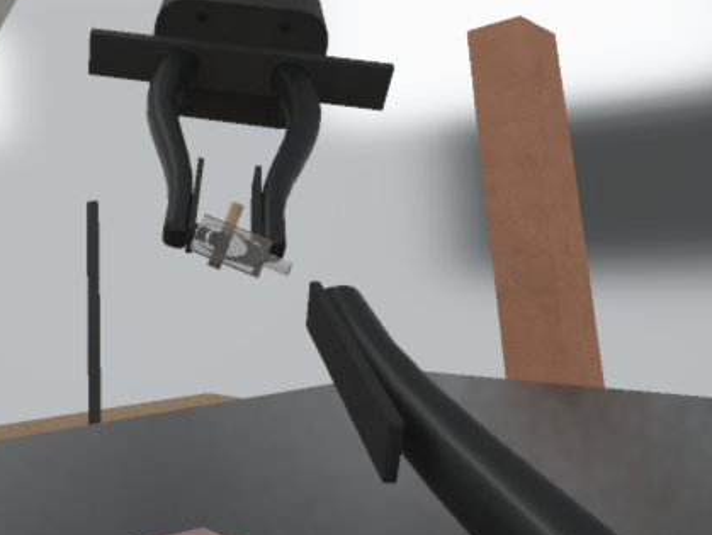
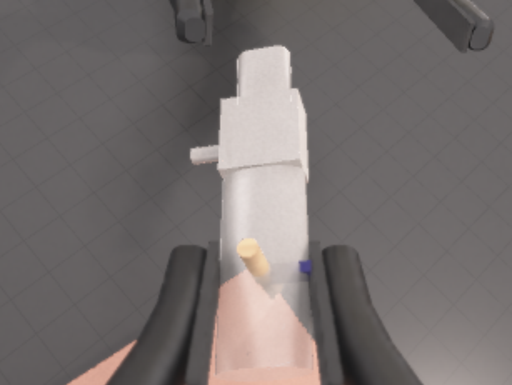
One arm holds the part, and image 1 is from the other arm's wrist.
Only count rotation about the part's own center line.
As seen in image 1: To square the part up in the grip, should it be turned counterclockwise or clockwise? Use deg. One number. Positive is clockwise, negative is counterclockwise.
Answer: -13.7
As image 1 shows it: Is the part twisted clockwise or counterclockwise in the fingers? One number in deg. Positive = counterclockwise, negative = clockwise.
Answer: -13.7
